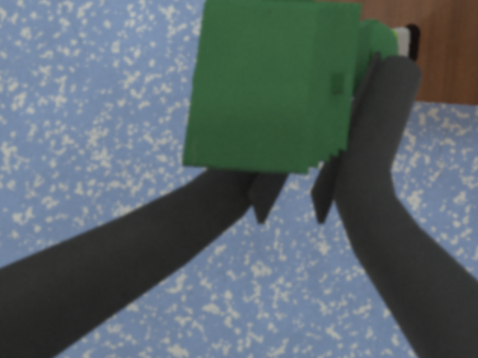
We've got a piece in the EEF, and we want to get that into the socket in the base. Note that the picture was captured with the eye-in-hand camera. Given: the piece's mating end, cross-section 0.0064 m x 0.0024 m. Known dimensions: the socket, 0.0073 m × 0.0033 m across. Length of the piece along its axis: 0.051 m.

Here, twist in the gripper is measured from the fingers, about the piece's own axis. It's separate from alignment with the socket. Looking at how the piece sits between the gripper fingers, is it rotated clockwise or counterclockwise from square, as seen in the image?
Clockwise
